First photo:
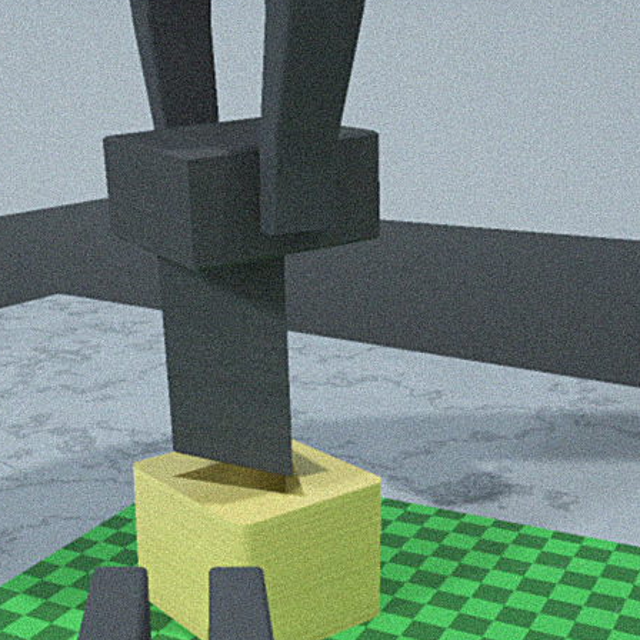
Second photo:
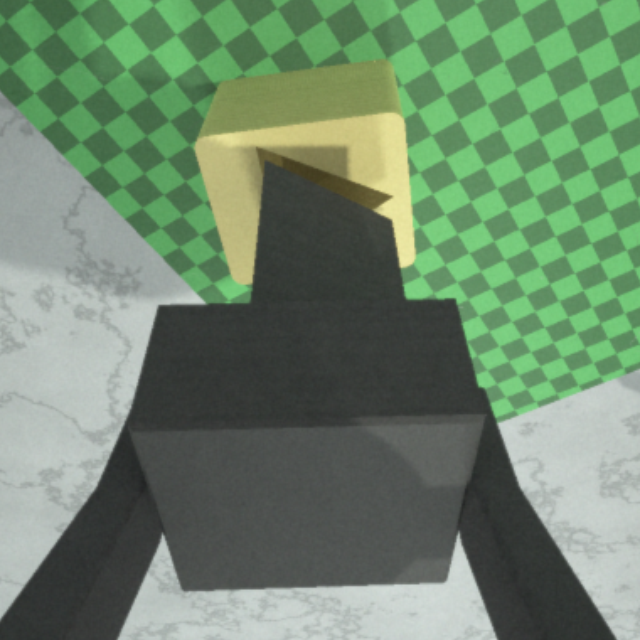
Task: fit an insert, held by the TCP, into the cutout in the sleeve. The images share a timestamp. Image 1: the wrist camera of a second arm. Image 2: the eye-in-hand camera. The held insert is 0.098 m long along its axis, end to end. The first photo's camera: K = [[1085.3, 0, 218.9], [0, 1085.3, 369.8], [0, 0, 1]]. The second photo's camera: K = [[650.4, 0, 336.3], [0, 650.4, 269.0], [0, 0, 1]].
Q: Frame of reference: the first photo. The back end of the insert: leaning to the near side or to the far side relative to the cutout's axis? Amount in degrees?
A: Near side, 3 degrees
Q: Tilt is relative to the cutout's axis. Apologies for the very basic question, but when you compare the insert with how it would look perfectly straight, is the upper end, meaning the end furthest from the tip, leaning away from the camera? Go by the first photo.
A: No
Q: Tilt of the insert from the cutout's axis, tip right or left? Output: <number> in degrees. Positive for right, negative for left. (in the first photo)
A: 2
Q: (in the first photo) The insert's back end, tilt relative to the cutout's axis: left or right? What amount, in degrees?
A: Left, 2 degrees
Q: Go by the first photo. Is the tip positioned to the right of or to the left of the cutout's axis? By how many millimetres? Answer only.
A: Left, 0.3 mm
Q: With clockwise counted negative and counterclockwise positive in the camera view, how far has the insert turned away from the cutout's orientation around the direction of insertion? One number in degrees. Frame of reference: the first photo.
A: -8°
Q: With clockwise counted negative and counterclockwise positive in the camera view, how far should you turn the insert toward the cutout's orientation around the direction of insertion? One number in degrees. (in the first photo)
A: +8°
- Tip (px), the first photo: (252,450)
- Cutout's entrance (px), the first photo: (253,471)
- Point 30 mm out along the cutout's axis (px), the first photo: (252,380)
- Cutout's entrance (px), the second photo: (311,206)
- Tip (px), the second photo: (310,219)
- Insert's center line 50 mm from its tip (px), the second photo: (311,336)
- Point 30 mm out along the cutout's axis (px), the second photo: (307,262)
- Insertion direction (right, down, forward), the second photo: [0.00, -0.59, 0.80]
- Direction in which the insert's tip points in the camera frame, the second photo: [-0.03, -0.64, 0.77]
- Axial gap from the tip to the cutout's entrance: 7.1 mm
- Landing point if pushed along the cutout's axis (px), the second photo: (311,207)
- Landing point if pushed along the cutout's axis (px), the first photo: (252,471)
